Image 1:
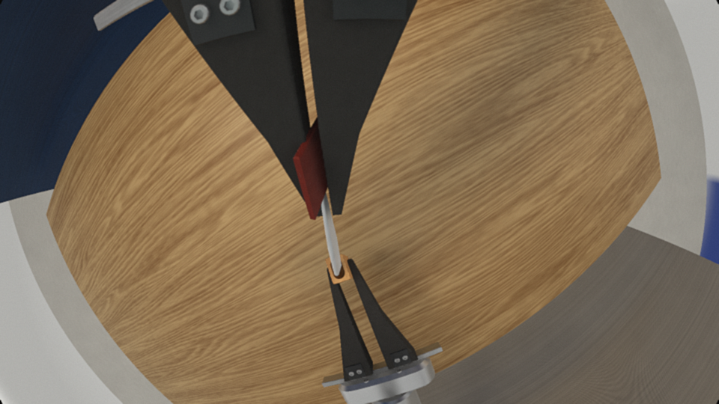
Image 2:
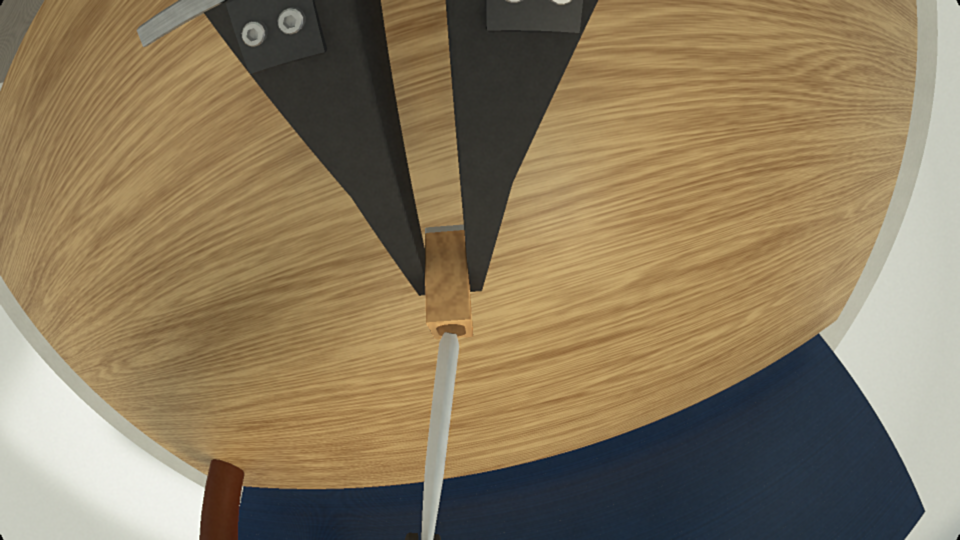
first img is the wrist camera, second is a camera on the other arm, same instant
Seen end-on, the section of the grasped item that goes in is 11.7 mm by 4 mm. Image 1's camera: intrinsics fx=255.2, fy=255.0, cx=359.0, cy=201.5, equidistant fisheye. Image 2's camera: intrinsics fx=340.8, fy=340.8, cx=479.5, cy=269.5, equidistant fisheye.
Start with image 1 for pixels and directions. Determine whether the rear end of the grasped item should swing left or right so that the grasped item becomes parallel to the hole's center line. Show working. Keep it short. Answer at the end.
Leading end at (338, 270)
50 mm back along its center line: (333, 246)
If it were straight, that would be at (324, 270)
The difference has a component of 7.0 px right
At about 1.45 px/mm, that's 7.0 / 1.45 = 4.8 mm
Its rear end leans asin(4.8 / 50) = 6° that way, so its leading end points left
Final answer: left
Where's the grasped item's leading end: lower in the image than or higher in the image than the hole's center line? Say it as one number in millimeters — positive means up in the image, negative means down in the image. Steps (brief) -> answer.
Leading end at (338, 270), hole at (337, 268)
Gap along the axis ≈ 1.4 mm
Pushed straight in, it lands at (338, 270)
Its miss has a component of 2.0 px down in the image
Scale that way ≈ 1.15 px/mm
Offset = 2.0 / 1.15 = 1.7 mm
Final answer: -1.7
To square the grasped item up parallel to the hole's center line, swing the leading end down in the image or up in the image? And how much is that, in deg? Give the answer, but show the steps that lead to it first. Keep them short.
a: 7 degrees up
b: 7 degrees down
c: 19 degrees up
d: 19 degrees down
Leading end at (338, 270)
50 mm back along its center line: (333, 246)
If it were straight, that would be at (324, 270)
The difference has a component of 24.3 px up in the image
At about 1.47 px/mm, that's 24.3 / 1.47 = 16.5 mm
Its rear end leans asin(16.5 / 50) = 19° that way, so its leading end points down in the image
Final answer: c
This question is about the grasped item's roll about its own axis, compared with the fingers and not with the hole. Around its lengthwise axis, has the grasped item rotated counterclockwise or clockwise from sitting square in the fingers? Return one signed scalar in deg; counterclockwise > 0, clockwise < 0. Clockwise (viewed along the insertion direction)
-19
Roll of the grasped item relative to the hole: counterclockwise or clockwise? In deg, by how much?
clockwise, 32 degrees
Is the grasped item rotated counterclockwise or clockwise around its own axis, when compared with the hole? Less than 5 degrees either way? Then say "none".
clockwise
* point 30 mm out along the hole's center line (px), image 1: (330, 268)
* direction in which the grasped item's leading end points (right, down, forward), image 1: [0.00, 0.57, 0.82]
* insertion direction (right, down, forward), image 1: [0.10, 0.27, 0.96]
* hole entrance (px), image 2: (451, 331)
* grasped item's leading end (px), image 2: (450, 333)
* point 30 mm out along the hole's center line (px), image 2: (456, 411)
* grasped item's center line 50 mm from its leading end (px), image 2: (435, 459)
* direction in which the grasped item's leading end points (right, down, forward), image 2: [0.12, -0.98, 0.15]
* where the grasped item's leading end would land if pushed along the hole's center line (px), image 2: (450, 329)
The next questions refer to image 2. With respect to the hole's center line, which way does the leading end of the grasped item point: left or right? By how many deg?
right, 10 degrees
